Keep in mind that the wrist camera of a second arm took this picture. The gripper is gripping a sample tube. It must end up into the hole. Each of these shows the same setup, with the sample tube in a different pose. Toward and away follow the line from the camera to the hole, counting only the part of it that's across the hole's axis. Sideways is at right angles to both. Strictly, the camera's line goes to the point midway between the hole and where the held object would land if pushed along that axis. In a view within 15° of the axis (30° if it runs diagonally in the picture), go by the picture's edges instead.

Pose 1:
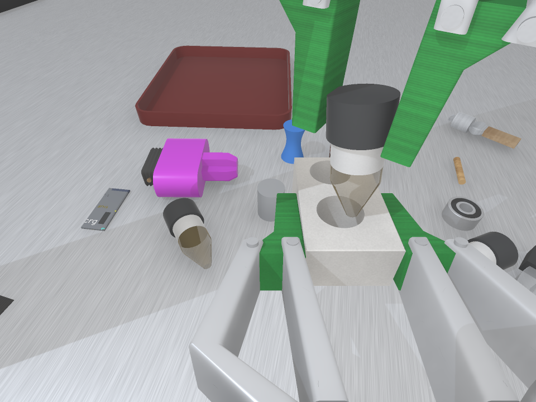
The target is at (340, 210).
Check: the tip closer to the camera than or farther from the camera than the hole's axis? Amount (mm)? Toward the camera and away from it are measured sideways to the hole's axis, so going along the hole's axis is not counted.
Closer, 0.7 mm
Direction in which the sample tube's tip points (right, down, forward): [0.09, 0.82, 0.57]

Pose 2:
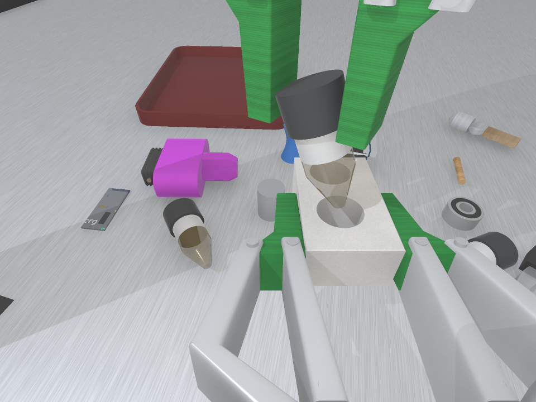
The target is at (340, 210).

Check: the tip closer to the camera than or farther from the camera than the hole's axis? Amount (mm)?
Closer, 3.1 mm
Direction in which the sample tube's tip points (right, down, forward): [0.32, 0.81, 0.49]

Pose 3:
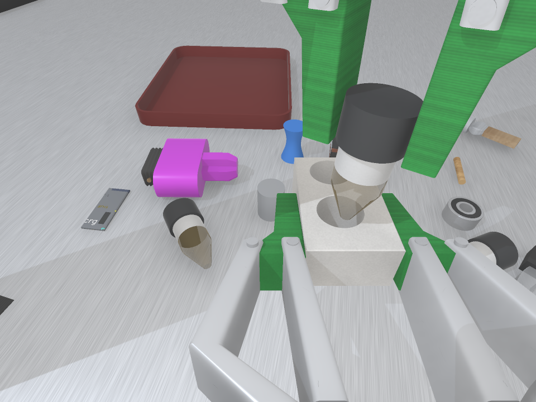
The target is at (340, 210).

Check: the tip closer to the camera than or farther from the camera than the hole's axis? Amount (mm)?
Closer, 5.4 mm
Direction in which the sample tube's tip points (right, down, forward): [-0.06, 0.72, 0.69]

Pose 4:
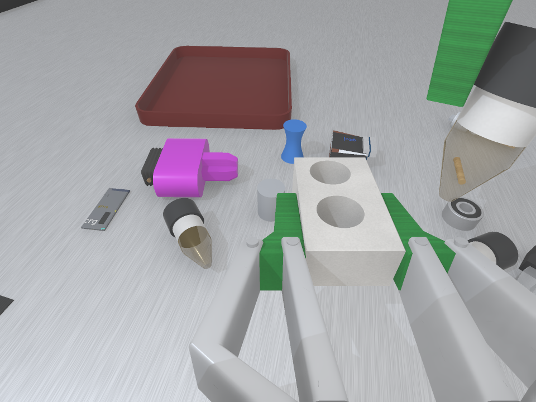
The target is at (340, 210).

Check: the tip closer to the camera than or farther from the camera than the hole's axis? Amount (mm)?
Closer, 1.5 mm
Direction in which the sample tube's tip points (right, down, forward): [-0.19, 0.78, 0.59]

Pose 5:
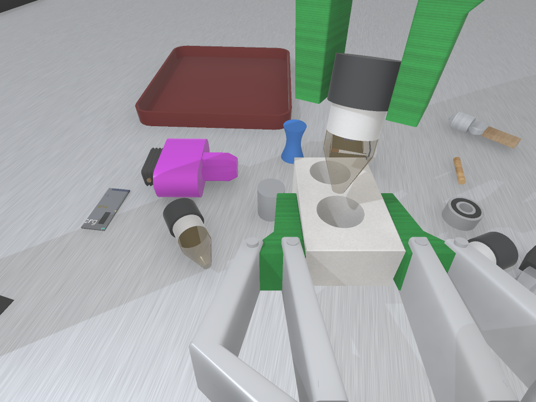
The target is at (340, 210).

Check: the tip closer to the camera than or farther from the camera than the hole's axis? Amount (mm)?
Farther, 0.6 mm
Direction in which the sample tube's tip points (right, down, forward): [-0.11, 0.87, 0.48]

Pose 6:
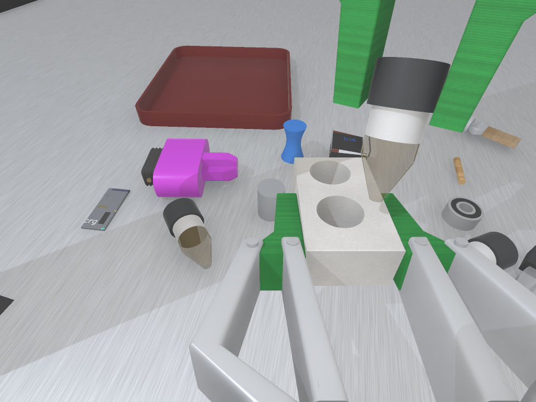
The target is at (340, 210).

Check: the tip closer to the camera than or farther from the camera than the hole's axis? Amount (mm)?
Closer, 0.1 mm
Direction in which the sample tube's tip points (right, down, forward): [-0.12, 0.92, 0.36]
